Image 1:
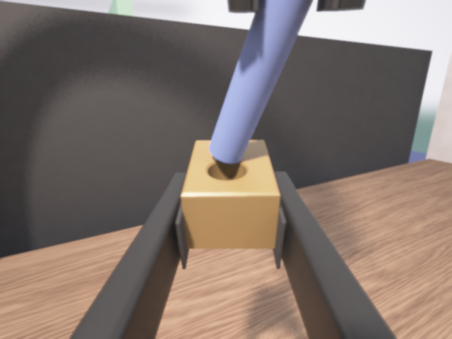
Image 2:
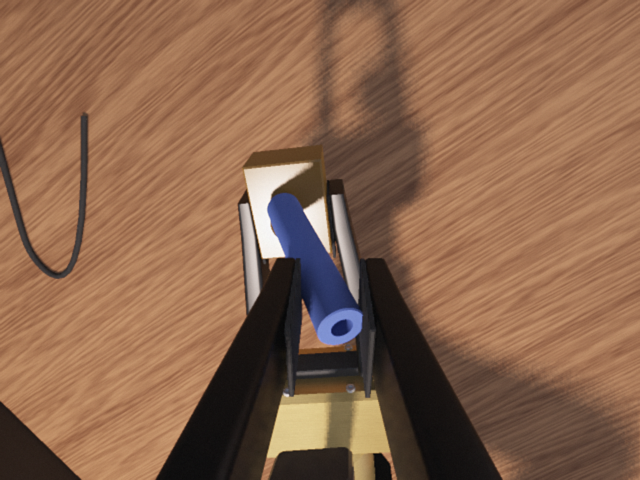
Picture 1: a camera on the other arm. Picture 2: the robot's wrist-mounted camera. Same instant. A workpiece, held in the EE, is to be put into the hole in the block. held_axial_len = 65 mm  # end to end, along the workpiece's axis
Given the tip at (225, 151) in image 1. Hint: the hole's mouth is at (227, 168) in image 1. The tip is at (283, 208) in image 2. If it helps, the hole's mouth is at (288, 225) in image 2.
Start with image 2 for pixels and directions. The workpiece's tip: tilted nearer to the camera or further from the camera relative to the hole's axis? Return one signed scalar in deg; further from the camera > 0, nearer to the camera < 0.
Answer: -1
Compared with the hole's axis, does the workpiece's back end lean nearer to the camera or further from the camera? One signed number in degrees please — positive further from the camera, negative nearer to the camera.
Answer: 1
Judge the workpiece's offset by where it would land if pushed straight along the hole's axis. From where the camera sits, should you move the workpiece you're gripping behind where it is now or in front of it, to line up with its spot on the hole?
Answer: Behind
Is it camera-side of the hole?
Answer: Yes.
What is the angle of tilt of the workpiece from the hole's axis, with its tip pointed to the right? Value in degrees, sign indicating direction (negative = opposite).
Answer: -21
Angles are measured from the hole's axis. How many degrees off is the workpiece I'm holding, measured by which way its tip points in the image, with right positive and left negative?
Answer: -21°
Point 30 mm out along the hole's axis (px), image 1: (225, 82)
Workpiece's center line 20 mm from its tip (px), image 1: (243, 105)
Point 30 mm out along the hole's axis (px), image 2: (279, 262)
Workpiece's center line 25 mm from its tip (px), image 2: (300, 243)
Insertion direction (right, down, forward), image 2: [0.03, -0.47, 0.88]
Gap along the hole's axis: 0.003 m
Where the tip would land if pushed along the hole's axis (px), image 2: (283, 205)
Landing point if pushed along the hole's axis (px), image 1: (225, 157)
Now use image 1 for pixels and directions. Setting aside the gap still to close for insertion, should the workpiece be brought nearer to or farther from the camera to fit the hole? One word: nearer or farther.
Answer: nearer
